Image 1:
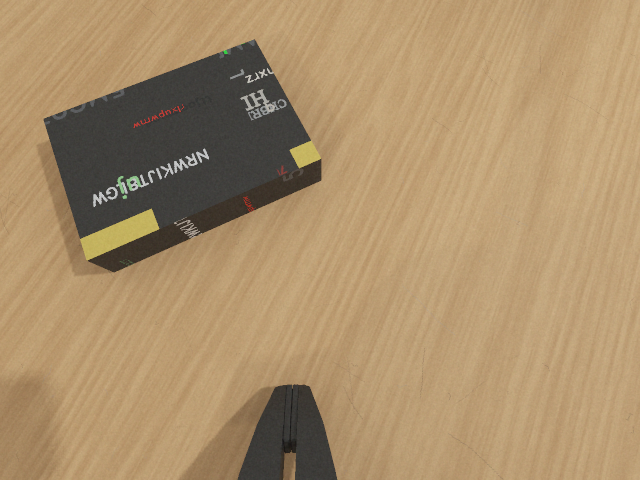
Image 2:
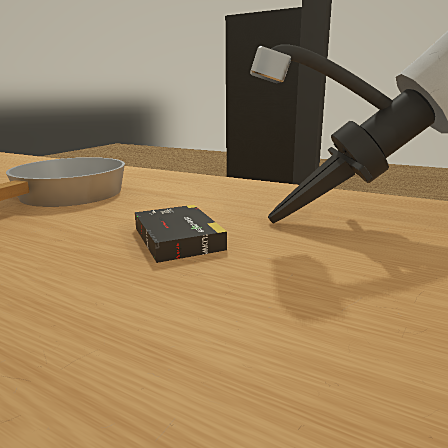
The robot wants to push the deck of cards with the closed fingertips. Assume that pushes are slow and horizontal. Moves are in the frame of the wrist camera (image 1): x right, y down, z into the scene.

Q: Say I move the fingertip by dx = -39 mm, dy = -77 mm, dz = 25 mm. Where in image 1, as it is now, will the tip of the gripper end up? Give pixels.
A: (205, 182)

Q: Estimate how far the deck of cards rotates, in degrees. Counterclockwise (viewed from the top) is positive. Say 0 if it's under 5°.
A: 0

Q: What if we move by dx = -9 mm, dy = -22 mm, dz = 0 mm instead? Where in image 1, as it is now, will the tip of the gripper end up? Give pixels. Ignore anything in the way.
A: (268, 326)

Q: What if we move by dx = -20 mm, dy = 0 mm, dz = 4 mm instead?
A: (240, 385)
